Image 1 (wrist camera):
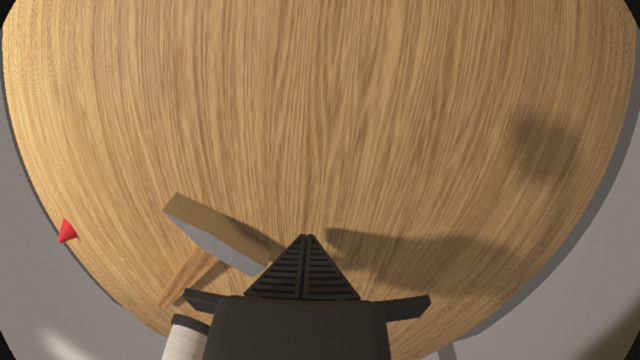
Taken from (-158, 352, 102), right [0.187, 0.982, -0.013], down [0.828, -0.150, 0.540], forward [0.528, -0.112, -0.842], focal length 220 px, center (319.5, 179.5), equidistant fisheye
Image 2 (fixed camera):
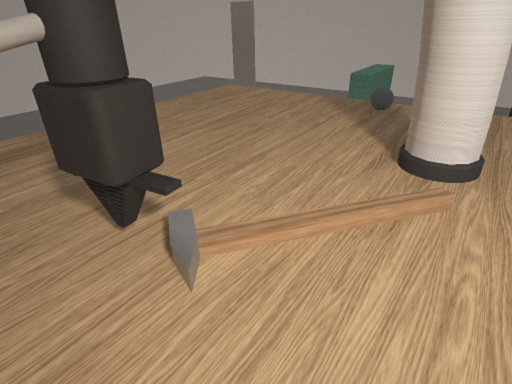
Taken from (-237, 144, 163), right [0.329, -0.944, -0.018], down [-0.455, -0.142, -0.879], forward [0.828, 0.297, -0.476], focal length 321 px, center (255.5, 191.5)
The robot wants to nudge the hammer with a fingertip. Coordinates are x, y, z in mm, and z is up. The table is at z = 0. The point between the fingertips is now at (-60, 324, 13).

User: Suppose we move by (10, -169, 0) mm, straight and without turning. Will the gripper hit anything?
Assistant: Yes.
